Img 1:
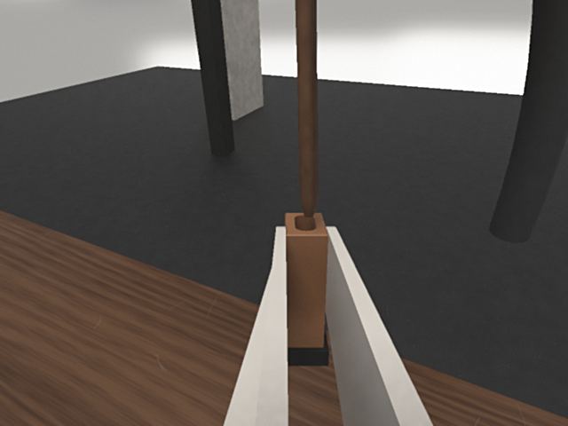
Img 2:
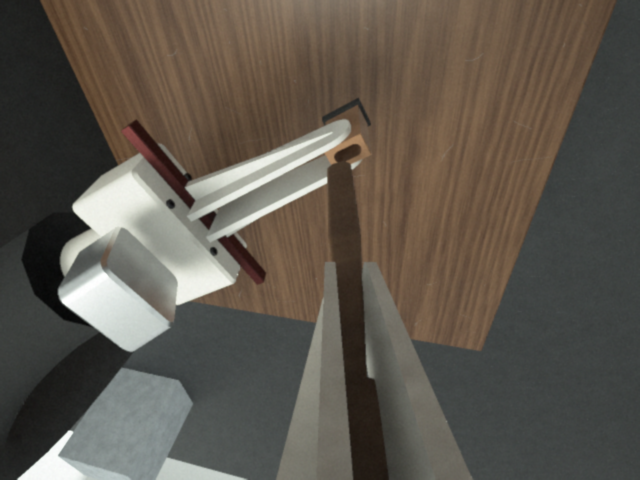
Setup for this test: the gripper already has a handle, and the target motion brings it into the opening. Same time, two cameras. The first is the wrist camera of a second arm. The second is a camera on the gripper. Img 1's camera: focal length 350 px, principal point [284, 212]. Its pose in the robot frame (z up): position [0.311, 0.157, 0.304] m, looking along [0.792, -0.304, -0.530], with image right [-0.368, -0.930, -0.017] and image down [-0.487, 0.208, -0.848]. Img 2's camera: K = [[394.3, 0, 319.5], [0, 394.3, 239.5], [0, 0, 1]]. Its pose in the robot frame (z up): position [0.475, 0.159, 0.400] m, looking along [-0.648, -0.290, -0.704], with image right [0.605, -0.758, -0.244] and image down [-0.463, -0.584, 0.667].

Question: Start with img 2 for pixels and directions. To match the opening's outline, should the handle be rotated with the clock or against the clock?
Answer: against

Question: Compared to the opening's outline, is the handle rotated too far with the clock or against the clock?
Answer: with

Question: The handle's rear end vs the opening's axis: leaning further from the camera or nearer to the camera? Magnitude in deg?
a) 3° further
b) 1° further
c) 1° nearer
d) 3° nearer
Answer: d

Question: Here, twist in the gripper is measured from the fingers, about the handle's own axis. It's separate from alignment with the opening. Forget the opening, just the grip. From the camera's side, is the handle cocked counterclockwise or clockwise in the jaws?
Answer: counterclockwise

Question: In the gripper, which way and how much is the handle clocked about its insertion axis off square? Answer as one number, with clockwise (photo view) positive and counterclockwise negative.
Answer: -14°

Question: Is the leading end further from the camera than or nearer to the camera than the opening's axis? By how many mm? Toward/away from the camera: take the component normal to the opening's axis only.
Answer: 3.1 mm further

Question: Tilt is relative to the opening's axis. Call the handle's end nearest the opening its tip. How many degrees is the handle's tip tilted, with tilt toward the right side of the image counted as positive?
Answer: -2°

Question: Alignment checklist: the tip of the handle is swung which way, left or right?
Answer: left
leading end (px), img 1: [310, 214]
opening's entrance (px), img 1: [305, 222]
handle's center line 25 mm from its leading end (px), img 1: [308, 118]
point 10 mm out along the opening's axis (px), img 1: [305, 188]
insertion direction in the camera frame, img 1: [0.00, 0.95, 0.32]
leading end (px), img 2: [338, 164]
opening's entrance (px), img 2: [347, 153]
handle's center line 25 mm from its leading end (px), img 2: [340, 190]
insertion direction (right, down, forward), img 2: [0.04, -0.61, 0.79]
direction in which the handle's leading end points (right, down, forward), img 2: [0.01, -0.56, 0.83]
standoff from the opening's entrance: 4.3 mm
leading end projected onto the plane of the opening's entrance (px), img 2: [338, 160]
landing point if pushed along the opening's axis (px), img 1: [309, 228]

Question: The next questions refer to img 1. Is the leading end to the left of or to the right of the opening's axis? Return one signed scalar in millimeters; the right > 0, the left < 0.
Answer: 1.3

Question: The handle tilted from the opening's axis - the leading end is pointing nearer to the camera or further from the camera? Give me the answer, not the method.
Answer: nearer

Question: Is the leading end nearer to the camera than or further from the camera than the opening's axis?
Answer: nearer

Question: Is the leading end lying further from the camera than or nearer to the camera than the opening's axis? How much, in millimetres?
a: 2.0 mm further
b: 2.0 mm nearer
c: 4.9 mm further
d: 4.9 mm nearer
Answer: d
